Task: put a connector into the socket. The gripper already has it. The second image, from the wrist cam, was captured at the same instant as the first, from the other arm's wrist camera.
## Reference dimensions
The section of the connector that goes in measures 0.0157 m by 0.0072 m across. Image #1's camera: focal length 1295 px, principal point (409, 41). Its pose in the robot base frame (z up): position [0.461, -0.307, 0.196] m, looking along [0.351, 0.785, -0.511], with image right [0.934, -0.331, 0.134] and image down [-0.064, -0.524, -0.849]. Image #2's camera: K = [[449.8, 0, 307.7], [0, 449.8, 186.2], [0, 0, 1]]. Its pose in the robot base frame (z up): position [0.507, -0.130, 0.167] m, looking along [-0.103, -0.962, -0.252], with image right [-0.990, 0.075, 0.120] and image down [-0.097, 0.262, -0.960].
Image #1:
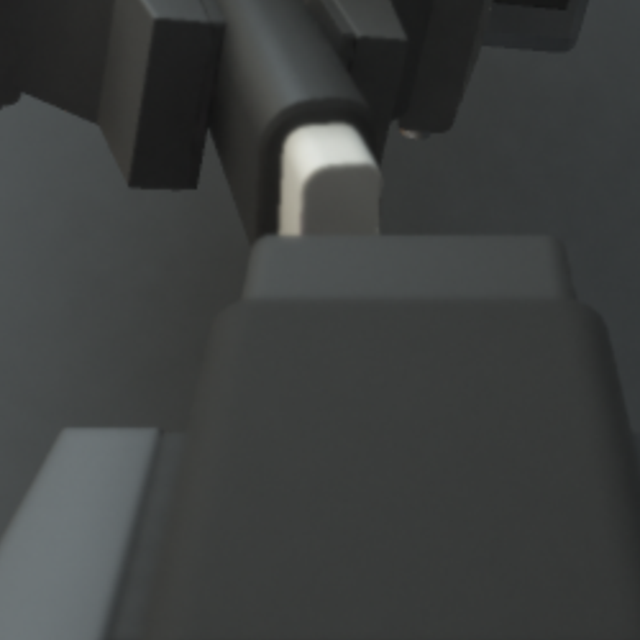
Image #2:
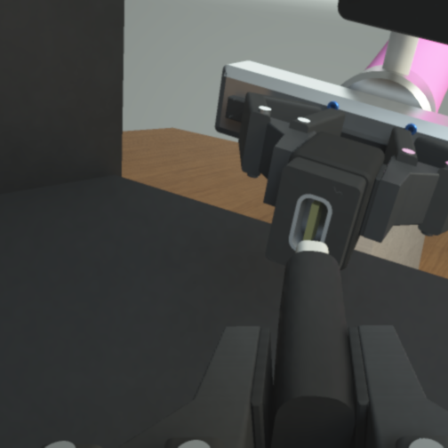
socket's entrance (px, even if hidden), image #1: (409, 411)
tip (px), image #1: (339, 242)
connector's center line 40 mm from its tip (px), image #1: (252, 57)
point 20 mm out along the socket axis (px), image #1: (409, 259)
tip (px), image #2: (308, 269)
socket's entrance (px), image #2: (309, 225)
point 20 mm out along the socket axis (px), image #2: (285, 260)
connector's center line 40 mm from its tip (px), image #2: (309, 422)
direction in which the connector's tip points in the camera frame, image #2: [0.00, -0.39, 0.92]
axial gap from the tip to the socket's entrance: 21.5 mm
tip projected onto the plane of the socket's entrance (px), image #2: (331, 230)
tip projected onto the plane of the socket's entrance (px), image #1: (324, 403)
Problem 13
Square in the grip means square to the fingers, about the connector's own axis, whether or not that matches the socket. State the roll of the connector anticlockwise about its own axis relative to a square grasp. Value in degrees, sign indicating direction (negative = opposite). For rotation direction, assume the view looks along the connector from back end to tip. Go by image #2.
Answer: -8
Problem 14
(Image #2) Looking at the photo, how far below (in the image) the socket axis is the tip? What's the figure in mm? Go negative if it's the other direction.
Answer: 0.6
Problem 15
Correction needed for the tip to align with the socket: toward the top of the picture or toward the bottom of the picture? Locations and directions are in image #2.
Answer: up
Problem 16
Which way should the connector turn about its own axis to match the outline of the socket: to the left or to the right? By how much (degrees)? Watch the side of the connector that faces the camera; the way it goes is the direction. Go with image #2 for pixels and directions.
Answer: right, 5 deg
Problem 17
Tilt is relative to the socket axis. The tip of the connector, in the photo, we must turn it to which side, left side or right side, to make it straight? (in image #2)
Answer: right
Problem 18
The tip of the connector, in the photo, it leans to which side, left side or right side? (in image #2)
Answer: left
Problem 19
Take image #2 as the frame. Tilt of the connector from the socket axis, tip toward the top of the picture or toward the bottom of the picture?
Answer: up
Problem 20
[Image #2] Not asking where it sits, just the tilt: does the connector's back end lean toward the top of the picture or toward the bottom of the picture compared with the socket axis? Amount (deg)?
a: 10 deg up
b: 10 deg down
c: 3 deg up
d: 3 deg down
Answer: d
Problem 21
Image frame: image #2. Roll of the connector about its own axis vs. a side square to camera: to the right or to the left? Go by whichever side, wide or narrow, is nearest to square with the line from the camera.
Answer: right
